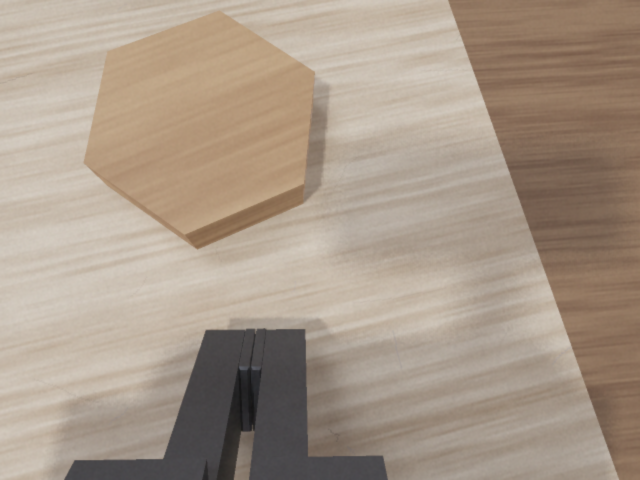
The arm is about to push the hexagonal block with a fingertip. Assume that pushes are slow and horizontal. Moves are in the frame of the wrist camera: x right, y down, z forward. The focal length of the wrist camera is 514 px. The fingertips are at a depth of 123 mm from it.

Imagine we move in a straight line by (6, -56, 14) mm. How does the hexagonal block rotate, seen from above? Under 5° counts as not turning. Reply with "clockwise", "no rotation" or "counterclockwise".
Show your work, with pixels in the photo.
The push goes from (257, 357) to (287, 137).
In the photo, it goes mostly up.
The center of mass is at (208, 129).
The push's line passes right of the center of mass.
Pushing up, right of the center of mass, turns it counterclockwise.
Answer: counterclockwise
